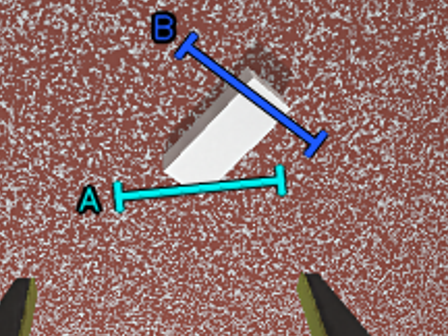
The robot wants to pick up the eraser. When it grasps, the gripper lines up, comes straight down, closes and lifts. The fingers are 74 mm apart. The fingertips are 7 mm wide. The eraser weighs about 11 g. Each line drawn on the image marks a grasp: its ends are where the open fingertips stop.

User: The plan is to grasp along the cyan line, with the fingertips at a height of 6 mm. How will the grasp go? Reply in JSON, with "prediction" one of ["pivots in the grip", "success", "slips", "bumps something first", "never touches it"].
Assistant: {"prediction": "slips"}
